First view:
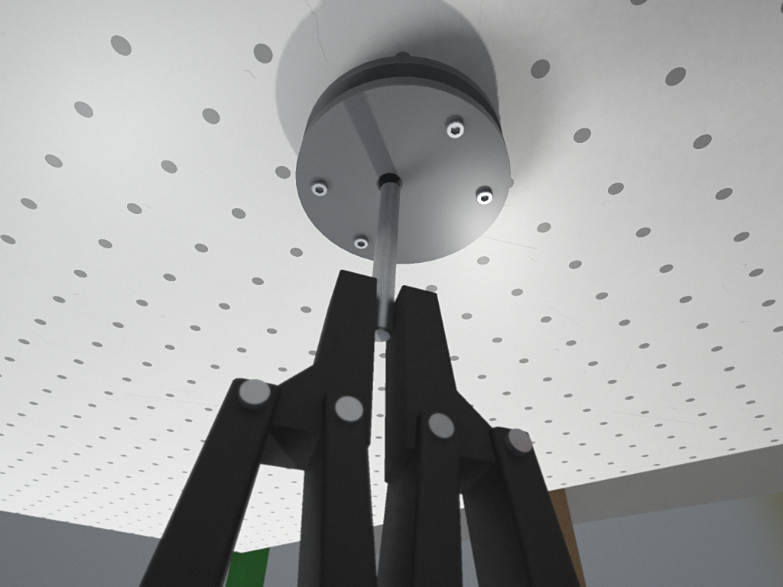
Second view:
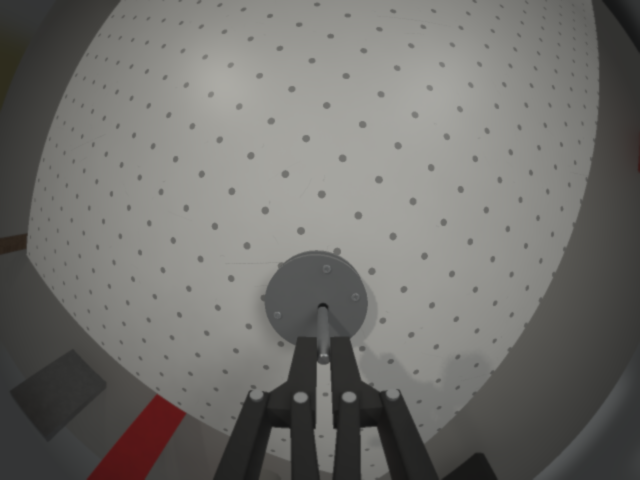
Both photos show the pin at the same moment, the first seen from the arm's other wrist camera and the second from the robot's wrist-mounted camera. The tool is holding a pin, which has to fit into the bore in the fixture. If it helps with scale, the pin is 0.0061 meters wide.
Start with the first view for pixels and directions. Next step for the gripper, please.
It's lined up and straight, so slide it straight in.
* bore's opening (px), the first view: (389, 183)
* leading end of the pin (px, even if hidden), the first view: (390, 189)
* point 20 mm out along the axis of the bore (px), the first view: (388, 226)
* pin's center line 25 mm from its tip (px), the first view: (386, 244)
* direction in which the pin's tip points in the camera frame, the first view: [0.05, -0.76, 0.64]
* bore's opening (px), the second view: (323, 308)
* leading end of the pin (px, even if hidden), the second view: (322, 310)
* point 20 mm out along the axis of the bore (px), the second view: (322, 322)
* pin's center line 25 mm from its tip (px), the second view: (323, 328)
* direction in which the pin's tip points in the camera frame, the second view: [0.00, -0.14, 0.99]
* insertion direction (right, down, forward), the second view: [0.03, -0.14, 0.99]
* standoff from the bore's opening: 3 mm
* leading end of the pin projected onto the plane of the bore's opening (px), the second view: (322, 308)
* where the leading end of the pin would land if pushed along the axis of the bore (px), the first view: (390, 183)
